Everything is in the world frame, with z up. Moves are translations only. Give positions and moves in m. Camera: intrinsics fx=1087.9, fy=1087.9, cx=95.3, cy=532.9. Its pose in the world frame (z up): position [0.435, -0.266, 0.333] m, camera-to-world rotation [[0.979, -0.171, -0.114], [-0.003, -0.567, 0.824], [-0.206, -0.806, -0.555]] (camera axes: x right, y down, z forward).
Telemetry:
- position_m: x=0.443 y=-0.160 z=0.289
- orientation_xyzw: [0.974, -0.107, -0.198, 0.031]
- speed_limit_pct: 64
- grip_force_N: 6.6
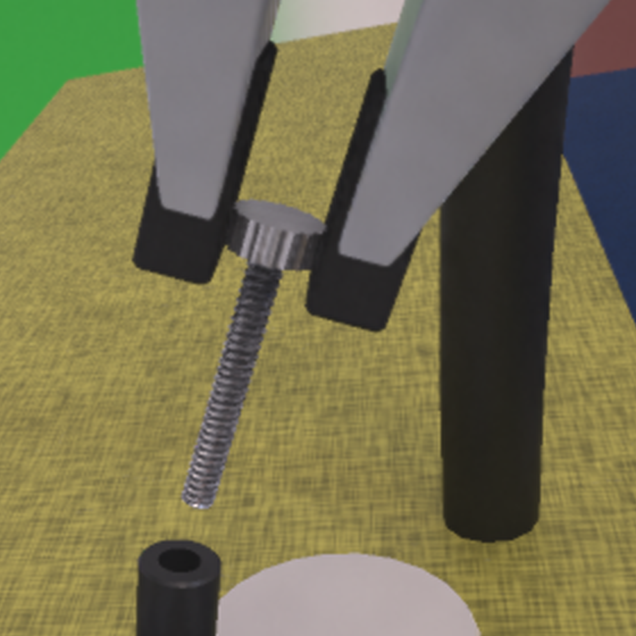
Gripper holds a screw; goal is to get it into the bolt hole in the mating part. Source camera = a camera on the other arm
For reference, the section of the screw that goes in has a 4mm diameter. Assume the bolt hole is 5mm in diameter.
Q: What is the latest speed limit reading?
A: 64%
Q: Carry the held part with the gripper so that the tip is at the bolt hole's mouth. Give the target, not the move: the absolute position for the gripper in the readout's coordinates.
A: x=0.440 y=-0.164 z=0.284
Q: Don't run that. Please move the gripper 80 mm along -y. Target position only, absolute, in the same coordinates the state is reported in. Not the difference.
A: x=0.443 y=-0.240 z=0.289
